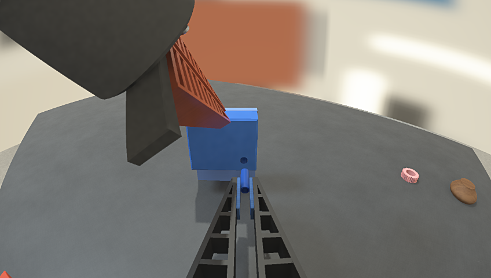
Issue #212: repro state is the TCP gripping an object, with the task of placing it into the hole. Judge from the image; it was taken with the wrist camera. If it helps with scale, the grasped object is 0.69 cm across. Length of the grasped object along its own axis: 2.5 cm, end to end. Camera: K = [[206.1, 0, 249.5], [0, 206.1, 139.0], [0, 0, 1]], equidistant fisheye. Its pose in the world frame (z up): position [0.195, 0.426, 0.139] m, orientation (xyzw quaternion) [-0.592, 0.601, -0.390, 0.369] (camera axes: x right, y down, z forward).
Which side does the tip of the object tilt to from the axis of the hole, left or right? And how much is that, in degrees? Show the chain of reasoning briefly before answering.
Tip at (244, 171)
20 mm back along its center line: (244, 186)
If it were straight, that would be at (244, 186)
The difference has a component of 0.0 px right
At about 1.3 px/mm, that's 0.0 / 1.3 = 0.0 mm
Its back end leans asin(0.0 / 20) = 0° that way
Final answer: 0°
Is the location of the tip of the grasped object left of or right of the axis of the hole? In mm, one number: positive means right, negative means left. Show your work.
Tip at (244, 171), hole at (243, 160)
Gap along the axis ≈ 18.5 mm
Pushed straight in, it lands at (244, 160)
Its miss has a component of 0.9 px right
Scale that way ≈ 1.07 px/mm
Offset = 0.9 / 1.07 = 0.8 mm
Final answer: +0.8
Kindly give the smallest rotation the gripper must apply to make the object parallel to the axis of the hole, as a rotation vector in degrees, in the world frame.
[0, 0, 0]
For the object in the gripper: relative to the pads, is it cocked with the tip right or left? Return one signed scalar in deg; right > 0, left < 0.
0
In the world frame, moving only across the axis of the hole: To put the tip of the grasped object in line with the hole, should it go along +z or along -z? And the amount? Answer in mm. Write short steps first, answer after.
Move right ≈ -0.8 mm, along [0.00, -1.00, 0.01]
Move farther from the camera ≈ -0.1 mm, along [0.00, -0.01, -1.00]
z: -0.8 × 0.01 + -0.1 × -1.0 = 0.1 mm
Final answer: 0.1 mm +z
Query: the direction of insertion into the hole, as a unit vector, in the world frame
[1.00, 0.00, 0.00]
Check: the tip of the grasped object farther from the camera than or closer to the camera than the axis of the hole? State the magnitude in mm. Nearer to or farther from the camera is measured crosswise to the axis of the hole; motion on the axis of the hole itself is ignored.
0.1 mm farther
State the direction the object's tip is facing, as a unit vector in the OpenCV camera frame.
[-0.03, -0.42, 0.91]
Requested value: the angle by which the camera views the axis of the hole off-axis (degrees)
31
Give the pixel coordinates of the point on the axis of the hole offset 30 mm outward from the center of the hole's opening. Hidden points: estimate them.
(243, 179)
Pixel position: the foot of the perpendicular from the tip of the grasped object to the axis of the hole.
(243, 171)
